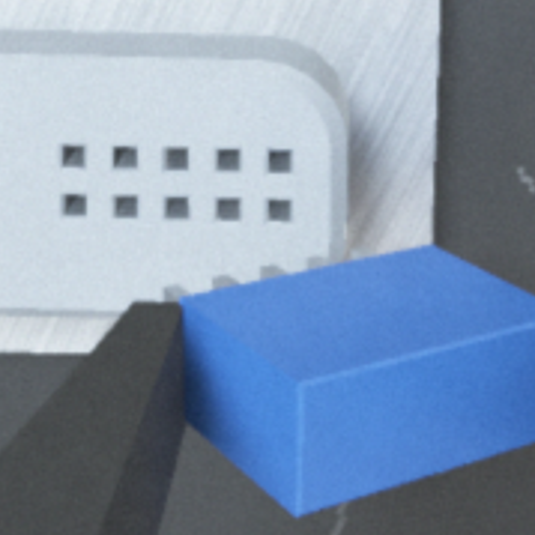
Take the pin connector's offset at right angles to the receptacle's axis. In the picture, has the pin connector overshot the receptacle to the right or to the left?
It has overshot to the right.
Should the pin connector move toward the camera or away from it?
toward
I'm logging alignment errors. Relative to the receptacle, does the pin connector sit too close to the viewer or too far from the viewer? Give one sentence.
It sits too far from the viewer.
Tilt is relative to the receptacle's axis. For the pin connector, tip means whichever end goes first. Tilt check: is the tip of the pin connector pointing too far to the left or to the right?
left
